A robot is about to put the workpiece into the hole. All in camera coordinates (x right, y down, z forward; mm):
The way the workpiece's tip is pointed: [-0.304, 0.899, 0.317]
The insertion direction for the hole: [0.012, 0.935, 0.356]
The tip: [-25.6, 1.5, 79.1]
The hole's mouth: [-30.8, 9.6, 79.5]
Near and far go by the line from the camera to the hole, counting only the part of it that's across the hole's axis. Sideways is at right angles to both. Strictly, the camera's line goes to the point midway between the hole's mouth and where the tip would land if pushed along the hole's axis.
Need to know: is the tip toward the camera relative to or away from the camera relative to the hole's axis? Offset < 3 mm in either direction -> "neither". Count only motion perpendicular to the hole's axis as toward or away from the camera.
neither
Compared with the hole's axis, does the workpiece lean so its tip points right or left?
Left
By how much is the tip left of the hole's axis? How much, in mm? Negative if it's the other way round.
-5.8
